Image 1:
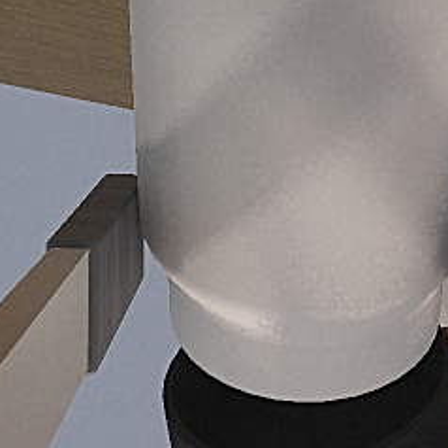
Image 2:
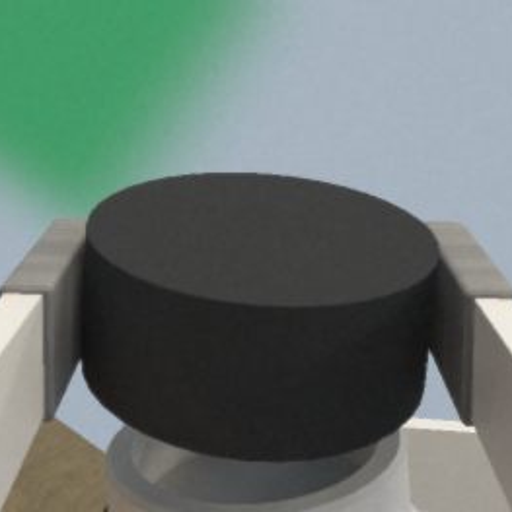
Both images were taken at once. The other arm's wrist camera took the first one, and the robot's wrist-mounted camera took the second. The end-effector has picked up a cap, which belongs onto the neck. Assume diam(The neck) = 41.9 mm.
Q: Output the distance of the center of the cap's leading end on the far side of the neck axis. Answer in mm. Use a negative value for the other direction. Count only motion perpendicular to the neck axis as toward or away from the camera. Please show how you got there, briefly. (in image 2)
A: Image 2: leading end at [252, 361], neck at [254, 437]
Image 1: leading end at [307, 364], neck at [305, 305]
Let g be the gap along the axis, d the offset away from image 2's camera, and s the offset to the right in image 2
s ≈ 0.5 mm
In image 2 it looks 9.8 mm out along the axis: 0.9 g + 0.44 d = 9.8
In image 1 it looks 0.7 mm across the axis (right is positive): -0.96 d + 0.27 s = 0.7
Solving: g = 11.2 mm, d = -0.6 mm
Answer: -0.6
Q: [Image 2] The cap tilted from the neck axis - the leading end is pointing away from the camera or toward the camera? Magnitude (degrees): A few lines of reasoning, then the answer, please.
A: Leading end at [252, 361]
10 mm back along its center line: [257, 293]
If it were straight, that would be at [247, 290]
The difference has a component of 2.7 px toward the camera
At about 2.41 px/mm, that's 2.7 / 2.41 = 1.1 mm
Its back end leans asin(1.1 / 10) = 6° that way, so its leading end points away from the camera
Answer: away, 6°
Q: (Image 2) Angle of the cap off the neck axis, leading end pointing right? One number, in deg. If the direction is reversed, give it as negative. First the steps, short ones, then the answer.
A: Leading end at [252, 361]
10 mm back along its center line: [257, 293]
If it were straight, that would be at [247, 290]
The difference has a component of 9.8 px right
At about 7.33 px/mm, that's 9.8 / 7.33 = 1.3 mm
Its back end leans asin(1.3 / 10) = 7° that way, so its leading end points left
Answer: -7
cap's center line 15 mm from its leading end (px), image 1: [318, 442]
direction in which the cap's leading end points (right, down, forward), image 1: [-0.11, -0.96, -0.27]
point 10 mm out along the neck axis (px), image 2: [249, 368]
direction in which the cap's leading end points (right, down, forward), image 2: [-0.07, 0.98, 0.20]
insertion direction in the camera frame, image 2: [0.07, 0.99, 0.09]
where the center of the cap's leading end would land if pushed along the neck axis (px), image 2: [258, 438]
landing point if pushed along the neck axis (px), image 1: [309, 307]
